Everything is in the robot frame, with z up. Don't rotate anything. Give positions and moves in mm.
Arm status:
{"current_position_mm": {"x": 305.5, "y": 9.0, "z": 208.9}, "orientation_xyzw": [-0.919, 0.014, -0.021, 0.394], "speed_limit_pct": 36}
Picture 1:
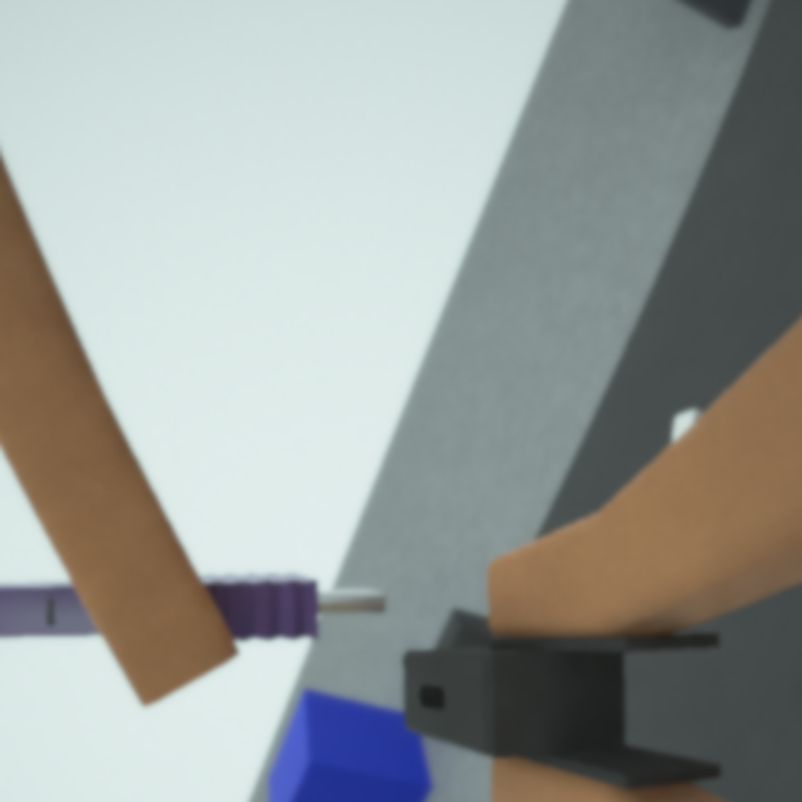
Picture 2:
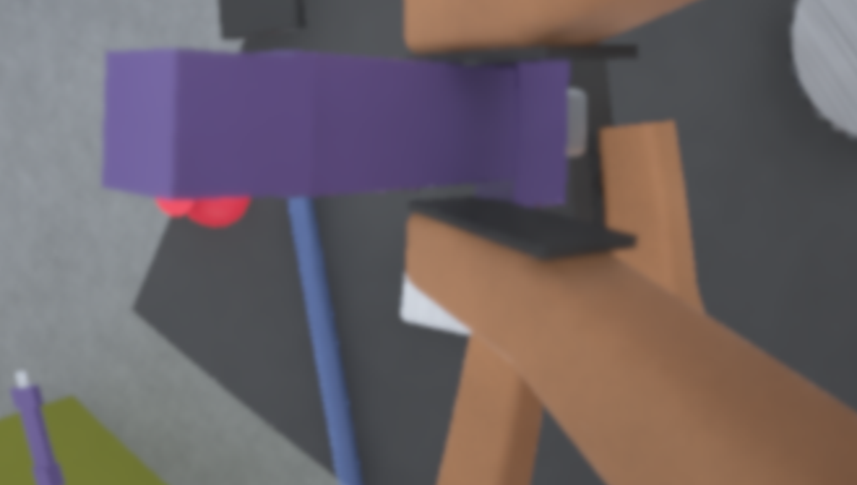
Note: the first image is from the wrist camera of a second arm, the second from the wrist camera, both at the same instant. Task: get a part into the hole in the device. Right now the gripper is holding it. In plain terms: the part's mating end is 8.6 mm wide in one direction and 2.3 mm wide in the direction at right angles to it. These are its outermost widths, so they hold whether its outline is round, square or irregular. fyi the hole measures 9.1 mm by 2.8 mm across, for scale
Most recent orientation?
[-0.919, 0.014, -0.021, 0.394]
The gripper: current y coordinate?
9.0
